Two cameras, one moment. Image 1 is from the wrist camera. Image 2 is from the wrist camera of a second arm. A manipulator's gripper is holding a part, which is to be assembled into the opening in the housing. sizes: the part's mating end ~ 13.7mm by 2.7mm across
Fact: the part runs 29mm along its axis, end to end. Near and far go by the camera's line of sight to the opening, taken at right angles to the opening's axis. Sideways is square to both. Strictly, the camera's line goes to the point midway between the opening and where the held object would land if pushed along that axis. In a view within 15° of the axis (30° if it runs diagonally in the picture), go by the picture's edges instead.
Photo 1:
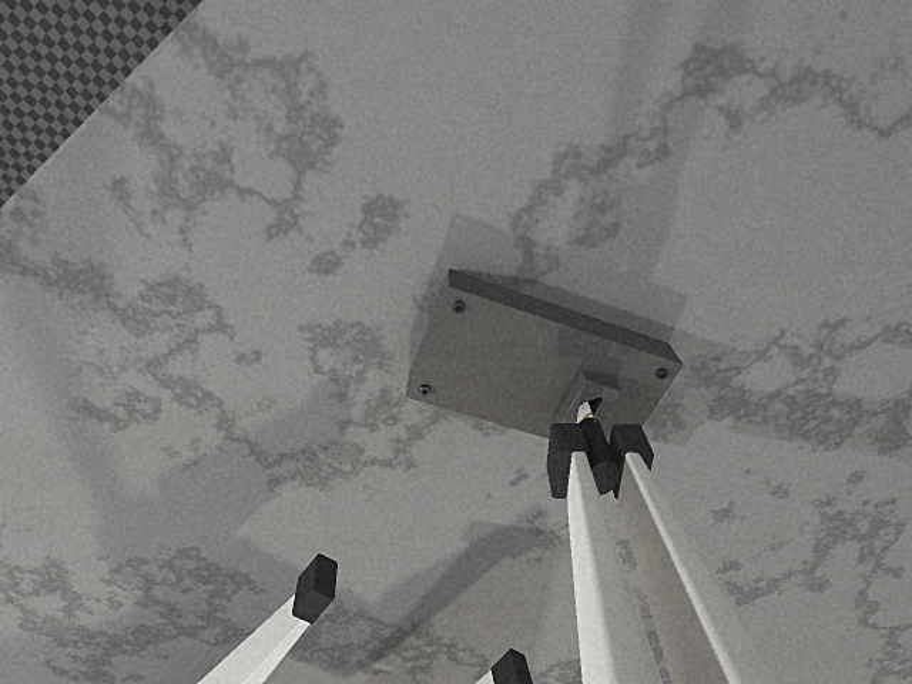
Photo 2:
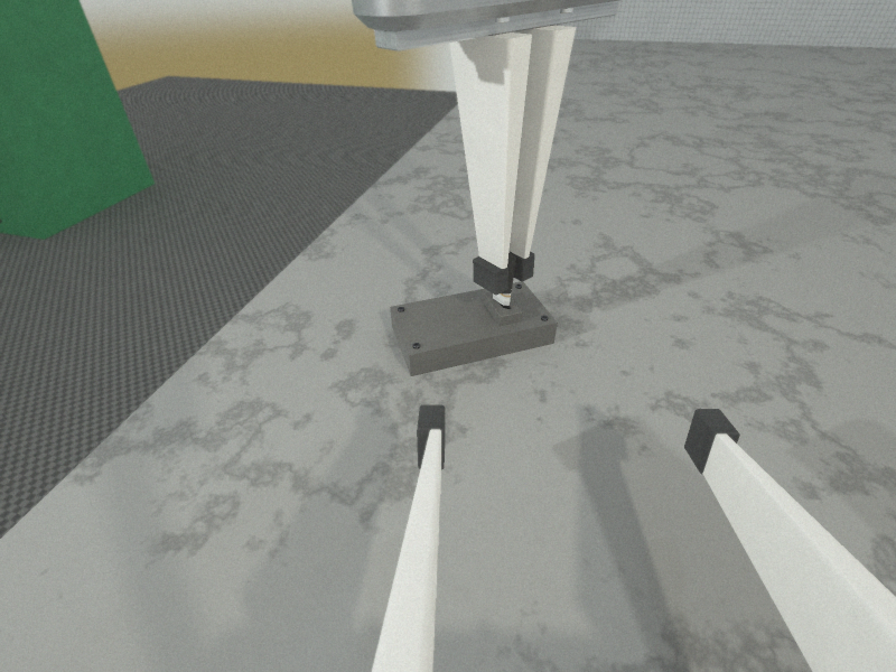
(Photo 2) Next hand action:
Tilt the part's back end 2.6 deg to the left, pivoting on its tip. Roll it 19.9 deg clockwise, as seen from its back end. Move the part 2.0 mm to the right and 1.7 mm further from the camera. Then push it straight in.
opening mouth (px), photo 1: (587, 413)
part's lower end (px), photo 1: (581, 416)
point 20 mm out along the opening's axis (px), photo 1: (600, 451)
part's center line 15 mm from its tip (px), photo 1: (591, 446)
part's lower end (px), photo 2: (499, 300)
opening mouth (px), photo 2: (502, 302)
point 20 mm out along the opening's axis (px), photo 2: (505, 272)
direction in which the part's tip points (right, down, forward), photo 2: [-0.03, 0.77, 0.64]
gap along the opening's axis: 2.1 mm
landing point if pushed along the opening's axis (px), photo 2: (499, 303)
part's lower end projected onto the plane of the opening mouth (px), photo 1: (580, 412)
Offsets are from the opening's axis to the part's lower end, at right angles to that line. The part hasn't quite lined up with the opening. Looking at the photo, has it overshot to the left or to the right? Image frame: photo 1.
It has overshot to the left.
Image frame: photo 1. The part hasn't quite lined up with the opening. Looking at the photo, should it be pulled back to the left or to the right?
It should be pulled back to the right.
